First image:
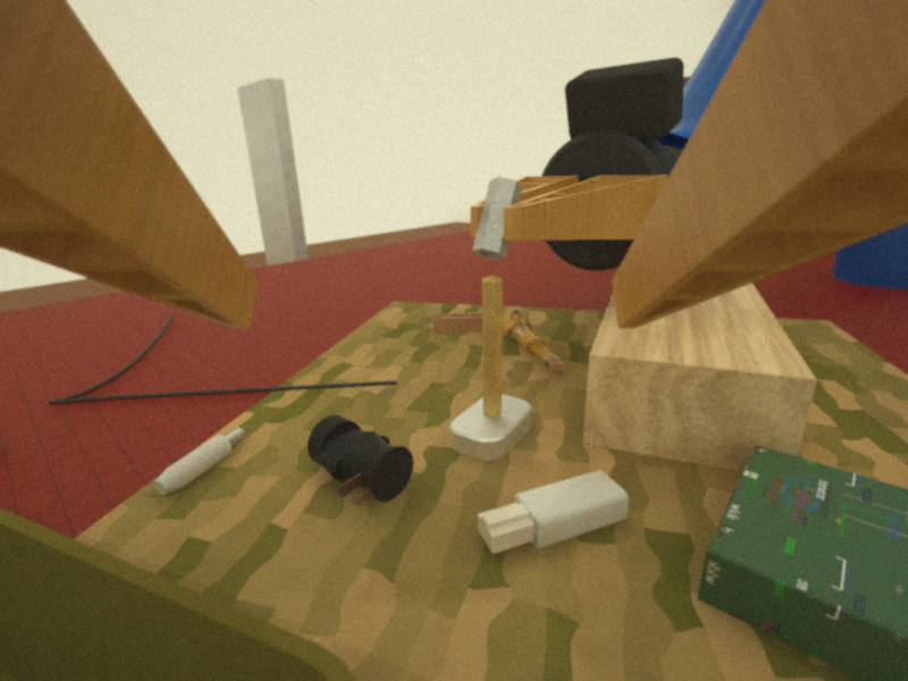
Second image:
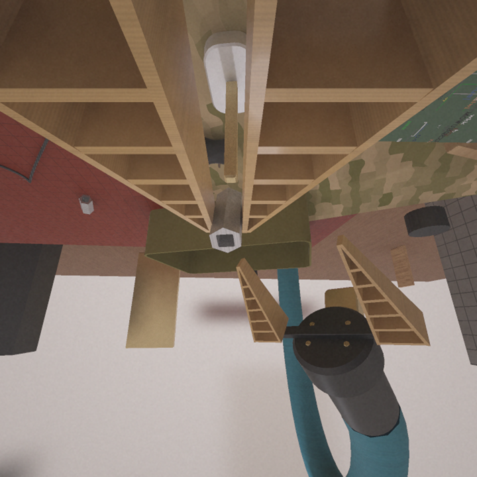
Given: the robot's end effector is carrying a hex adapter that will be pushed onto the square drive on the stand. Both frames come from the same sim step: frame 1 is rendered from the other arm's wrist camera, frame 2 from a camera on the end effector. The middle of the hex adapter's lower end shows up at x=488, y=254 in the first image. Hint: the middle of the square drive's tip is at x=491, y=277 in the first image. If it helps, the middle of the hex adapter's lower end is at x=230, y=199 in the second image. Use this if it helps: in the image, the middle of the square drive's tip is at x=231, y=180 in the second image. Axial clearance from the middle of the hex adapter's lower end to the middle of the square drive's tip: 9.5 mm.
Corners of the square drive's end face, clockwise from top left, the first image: x=483, y=278, x=489, y=275, x=500, y=276, x=494, y=279
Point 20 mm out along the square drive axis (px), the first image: x=491, y=227
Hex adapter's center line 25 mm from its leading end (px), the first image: x=503, y=194
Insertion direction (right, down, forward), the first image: [0.03, 0.94, 0.35]
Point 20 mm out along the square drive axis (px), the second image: x=230, y=217
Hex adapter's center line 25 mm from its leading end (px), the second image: x=226, y=233
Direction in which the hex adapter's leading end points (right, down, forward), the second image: [0.04, -0.68, 0.74]
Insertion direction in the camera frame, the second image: [0.00, -0.94, 0.33]
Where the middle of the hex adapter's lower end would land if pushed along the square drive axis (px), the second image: x=230, y=182
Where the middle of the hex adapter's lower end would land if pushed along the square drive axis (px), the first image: x=489, y=278
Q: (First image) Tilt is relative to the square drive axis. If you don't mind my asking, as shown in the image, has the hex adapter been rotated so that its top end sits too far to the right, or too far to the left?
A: Its top end sits 14° too far to the right.
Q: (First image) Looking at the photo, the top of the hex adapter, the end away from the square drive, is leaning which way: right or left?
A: right
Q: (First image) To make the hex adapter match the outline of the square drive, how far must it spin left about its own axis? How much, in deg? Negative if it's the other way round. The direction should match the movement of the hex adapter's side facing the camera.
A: 2
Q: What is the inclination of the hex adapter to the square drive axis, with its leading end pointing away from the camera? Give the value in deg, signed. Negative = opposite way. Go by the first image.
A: -25
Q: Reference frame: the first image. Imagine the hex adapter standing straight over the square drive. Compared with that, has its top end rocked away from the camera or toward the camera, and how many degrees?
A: Away from the camera, 25 degrees.
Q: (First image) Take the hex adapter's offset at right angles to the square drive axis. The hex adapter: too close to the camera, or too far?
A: Too close
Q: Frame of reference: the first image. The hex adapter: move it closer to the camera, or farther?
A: Farther
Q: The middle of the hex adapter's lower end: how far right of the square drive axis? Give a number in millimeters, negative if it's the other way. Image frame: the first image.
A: -1.2
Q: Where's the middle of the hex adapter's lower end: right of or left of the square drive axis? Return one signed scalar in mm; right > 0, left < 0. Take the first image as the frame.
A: -1.2
